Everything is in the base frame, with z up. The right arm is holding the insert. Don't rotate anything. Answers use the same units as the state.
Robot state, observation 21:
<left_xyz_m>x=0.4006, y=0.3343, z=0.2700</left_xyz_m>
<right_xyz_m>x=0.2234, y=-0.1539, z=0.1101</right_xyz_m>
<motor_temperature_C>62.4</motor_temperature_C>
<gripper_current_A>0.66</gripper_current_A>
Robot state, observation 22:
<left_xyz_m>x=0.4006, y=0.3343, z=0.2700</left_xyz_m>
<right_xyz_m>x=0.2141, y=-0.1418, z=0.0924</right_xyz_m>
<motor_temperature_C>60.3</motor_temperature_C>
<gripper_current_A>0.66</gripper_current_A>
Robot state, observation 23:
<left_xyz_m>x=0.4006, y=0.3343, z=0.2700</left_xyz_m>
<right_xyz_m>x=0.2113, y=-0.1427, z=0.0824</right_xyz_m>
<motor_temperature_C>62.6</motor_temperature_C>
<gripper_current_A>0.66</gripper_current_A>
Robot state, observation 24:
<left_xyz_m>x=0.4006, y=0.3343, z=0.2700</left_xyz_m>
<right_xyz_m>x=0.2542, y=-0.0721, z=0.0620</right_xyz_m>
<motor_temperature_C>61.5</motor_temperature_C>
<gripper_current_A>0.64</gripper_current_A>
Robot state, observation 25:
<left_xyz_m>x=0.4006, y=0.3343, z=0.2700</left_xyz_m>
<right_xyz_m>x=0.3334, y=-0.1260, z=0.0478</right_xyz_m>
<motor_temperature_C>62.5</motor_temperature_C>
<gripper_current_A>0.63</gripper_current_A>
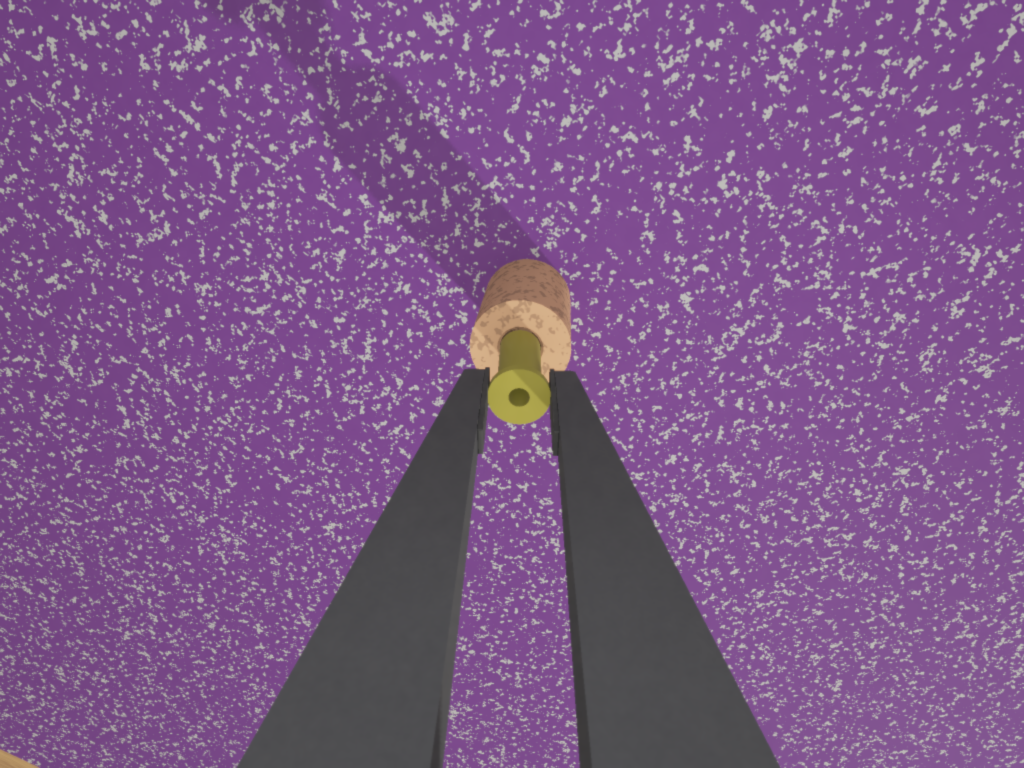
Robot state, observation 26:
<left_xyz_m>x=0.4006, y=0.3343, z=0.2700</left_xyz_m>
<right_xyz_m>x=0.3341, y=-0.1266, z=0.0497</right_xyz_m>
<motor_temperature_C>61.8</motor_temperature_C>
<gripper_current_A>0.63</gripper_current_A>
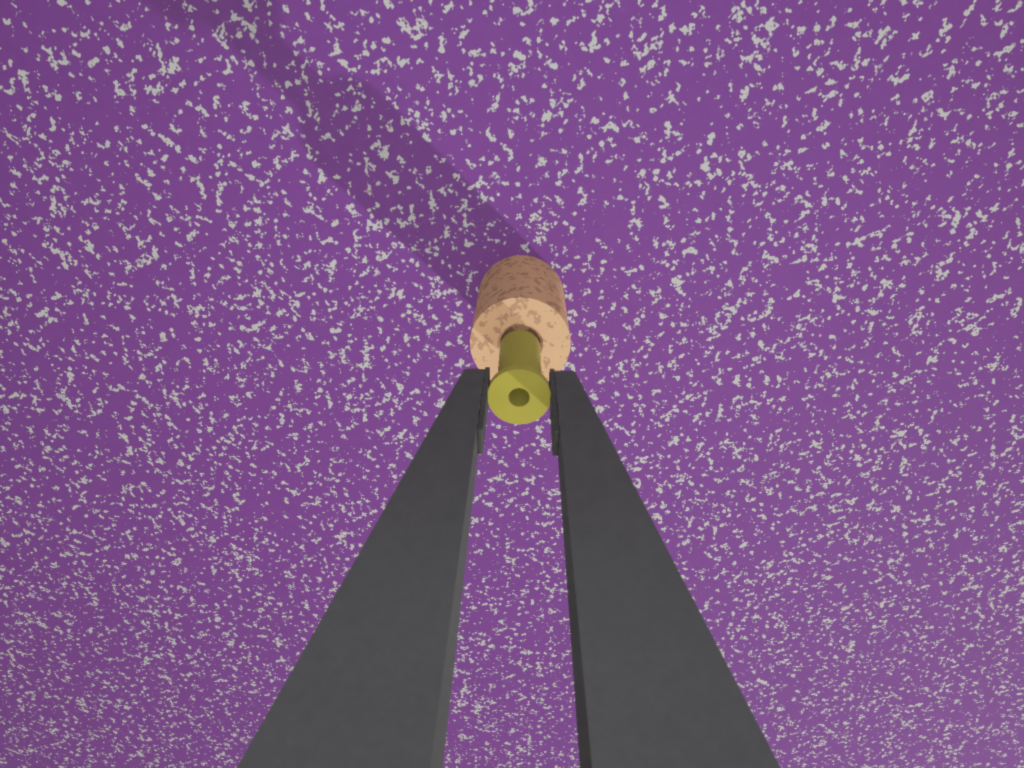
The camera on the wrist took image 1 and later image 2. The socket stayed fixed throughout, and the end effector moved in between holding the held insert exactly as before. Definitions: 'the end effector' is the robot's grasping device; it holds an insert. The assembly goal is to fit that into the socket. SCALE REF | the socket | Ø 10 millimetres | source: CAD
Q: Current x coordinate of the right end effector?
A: 0.3341
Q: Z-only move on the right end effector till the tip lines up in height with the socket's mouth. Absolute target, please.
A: x=0.3341, y=-0.1266, z=0.0474
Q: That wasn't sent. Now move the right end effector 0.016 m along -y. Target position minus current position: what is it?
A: x=0.0000, y=-0.0160, z=0.0000
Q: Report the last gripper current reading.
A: 0.63 A
